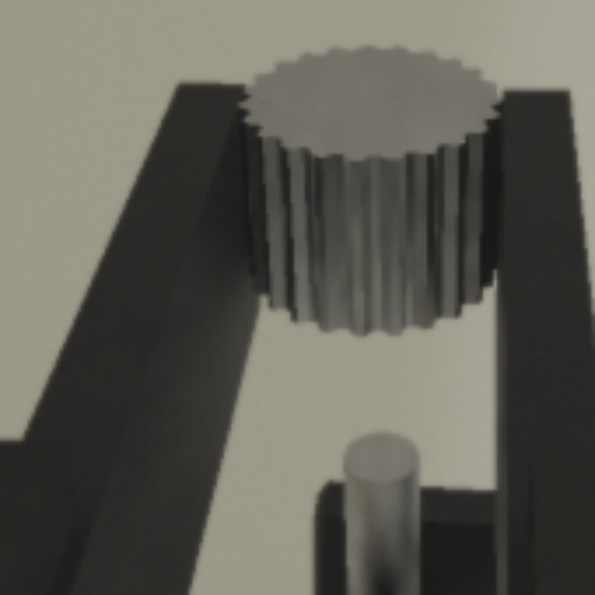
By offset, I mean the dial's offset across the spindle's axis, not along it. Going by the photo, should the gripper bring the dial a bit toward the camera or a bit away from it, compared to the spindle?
A bit away from the camera, 4 mm.
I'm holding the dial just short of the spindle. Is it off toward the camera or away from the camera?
It's off toward the camera.
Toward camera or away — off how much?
4 mm toward the camera.
